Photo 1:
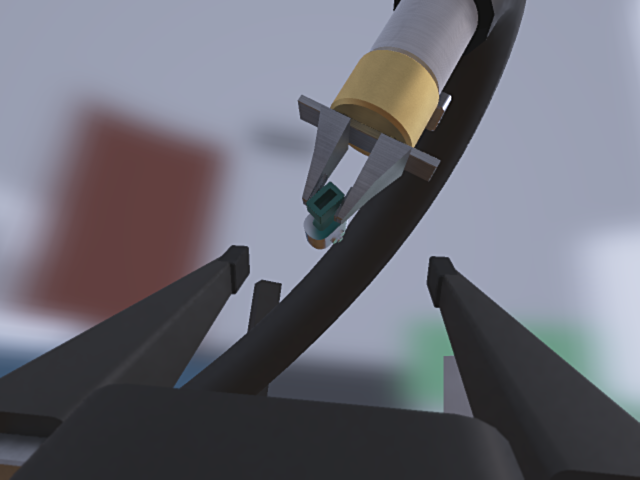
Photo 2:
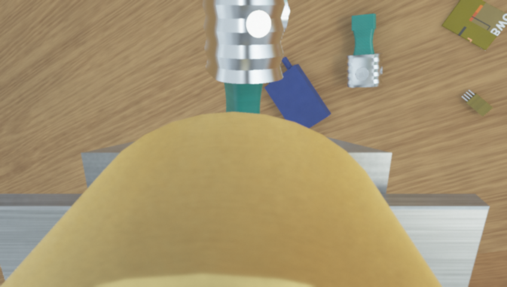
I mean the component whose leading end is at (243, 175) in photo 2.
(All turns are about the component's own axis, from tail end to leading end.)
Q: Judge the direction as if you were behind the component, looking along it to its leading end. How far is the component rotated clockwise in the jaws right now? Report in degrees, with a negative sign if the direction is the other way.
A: -17

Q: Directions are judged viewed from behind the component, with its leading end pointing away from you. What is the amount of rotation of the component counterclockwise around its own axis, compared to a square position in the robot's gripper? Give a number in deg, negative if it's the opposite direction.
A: 17

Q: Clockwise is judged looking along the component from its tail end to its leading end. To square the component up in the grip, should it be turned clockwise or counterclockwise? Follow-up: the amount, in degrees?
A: 17° clockwise

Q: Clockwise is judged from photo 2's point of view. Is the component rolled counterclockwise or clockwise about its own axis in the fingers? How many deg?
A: 17° counterclockwise

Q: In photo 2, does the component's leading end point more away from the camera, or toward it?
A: away
